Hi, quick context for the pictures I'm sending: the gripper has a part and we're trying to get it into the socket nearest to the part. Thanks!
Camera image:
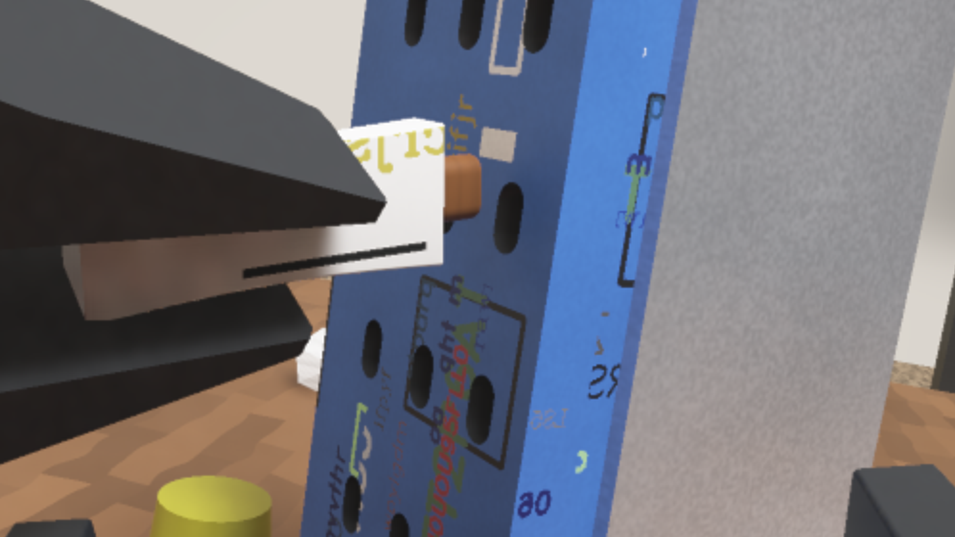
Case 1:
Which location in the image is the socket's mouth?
[508, 218]

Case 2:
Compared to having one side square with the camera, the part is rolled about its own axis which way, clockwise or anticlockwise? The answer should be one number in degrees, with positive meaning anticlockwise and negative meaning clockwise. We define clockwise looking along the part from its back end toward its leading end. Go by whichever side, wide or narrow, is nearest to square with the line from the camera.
-14

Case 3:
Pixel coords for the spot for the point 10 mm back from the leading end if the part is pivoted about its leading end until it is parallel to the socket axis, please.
[394, 179]

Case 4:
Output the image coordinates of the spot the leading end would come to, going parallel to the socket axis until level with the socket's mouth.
[499, 188]

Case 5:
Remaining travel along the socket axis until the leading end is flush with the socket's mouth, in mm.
3.8 mm

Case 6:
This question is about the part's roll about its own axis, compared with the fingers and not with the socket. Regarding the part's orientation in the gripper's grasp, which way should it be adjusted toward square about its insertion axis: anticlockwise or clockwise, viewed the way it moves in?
Clockwise

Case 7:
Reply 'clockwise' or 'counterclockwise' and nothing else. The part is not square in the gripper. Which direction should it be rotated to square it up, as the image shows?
clockwise

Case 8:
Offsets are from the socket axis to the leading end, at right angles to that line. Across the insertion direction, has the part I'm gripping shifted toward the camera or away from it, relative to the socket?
It has shifted away from the camera.

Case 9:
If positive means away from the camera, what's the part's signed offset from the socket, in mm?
+2.1 mm

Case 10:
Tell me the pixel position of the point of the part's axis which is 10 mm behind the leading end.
[395, 195]

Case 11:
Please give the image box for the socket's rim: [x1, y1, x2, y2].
[493, 182, 523, 254]

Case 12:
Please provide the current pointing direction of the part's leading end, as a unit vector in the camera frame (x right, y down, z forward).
[0.83, -0.13, 0.53]

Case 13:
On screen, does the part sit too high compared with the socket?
Yes

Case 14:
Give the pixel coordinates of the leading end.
[471, 186]

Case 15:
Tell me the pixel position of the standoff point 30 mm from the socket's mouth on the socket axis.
[258, 202]
